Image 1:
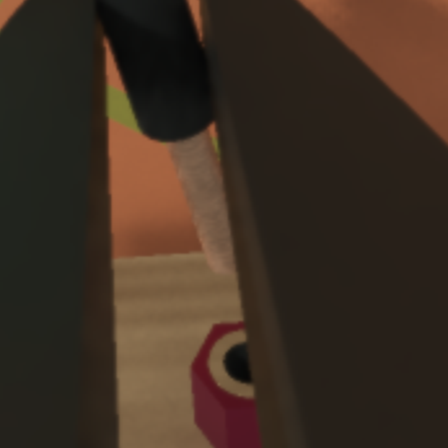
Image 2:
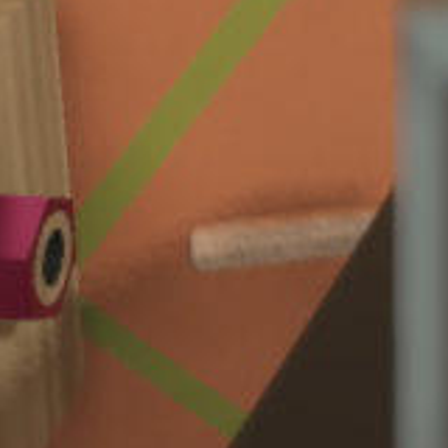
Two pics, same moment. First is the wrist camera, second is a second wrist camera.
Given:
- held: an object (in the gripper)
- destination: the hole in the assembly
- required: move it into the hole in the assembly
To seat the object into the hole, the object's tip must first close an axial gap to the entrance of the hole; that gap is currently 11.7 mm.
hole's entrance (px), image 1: (248, 362)
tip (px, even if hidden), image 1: (230, 261)
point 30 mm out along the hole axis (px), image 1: (232, 108)
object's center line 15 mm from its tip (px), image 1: (187, 137)
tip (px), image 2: (194, 249)
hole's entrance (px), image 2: (53, 257)
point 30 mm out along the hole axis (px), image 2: (414, 282)
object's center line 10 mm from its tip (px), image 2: (310, 235)
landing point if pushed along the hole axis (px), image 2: (57, 240)
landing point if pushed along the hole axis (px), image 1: (236, 354)
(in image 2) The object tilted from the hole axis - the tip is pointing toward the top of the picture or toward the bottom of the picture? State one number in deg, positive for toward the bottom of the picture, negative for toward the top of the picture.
+10
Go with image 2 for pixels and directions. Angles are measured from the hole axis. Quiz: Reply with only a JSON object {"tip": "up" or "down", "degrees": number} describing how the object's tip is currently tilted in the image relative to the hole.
{"tip": "down", "degrees": 10}
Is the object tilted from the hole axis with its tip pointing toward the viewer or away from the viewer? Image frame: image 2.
away
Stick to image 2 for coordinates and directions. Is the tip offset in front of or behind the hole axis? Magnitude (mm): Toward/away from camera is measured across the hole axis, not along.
0 mm
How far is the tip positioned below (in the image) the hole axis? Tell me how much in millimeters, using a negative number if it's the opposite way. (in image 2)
-1
